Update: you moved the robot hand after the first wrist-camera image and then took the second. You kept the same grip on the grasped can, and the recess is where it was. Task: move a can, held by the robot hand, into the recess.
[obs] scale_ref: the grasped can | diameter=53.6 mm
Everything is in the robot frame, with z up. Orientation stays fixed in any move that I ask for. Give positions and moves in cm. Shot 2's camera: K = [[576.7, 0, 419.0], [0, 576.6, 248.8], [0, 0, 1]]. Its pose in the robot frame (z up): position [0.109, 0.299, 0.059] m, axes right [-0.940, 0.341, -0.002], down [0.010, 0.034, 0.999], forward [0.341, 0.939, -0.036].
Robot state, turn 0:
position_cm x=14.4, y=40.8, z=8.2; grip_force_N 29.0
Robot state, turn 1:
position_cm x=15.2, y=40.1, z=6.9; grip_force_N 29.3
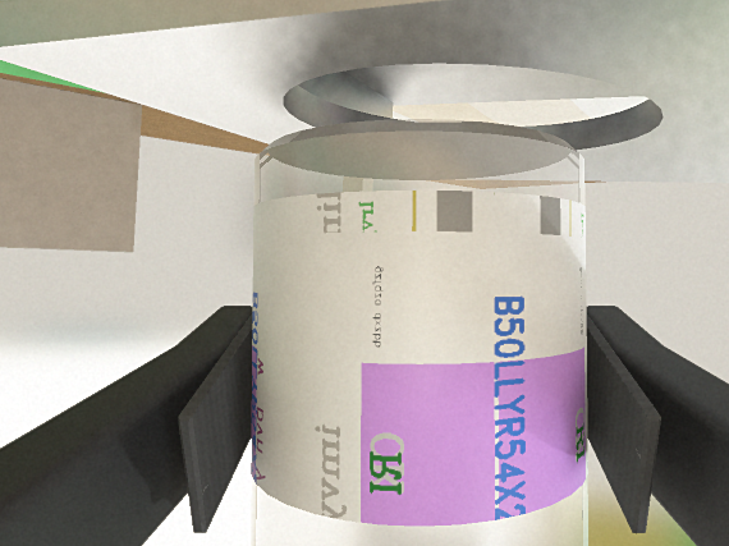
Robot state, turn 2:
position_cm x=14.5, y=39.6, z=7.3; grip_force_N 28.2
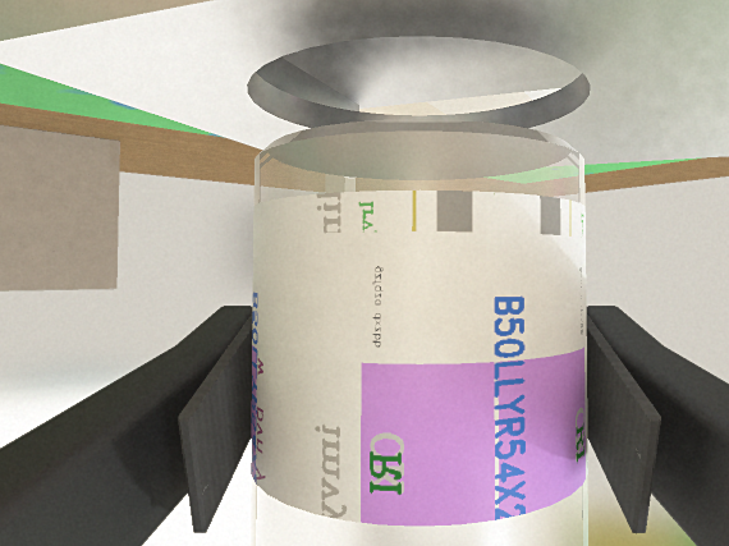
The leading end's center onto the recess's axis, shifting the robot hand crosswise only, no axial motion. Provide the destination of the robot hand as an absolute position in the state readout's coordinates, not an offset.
x=14.5, y=39.5, z=7.3
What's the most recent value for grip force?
28.2 N
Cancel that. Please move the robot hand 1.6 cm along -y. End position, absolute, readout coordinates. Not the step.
x=14.5, y=38.0, z=7.3
